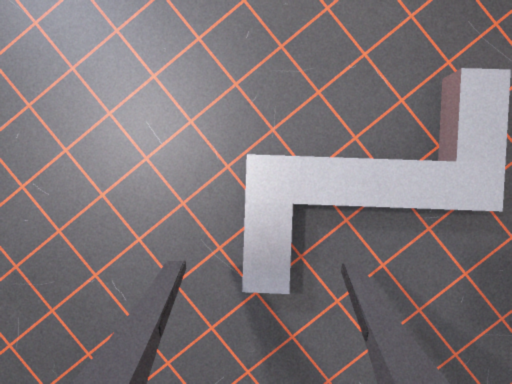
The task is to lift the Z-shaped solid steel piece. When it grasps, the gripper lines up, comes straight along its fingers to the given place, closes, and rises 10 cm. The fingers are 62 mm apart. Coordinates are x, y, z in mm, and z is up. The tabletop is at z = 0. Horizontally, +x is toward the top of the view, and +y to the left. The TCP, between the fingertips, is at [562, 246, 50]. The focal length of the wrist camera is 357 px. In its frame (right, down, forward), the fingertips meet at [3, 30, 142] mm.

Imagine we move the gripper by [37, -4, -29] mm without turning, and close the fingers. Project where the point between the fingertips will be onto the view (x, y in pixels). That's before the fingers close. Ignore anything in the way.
[271, 175]

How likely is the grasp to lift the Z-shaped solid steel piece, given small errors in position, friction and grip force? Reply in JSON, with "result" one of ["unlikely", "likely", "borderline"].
{"result": "unlikely"}
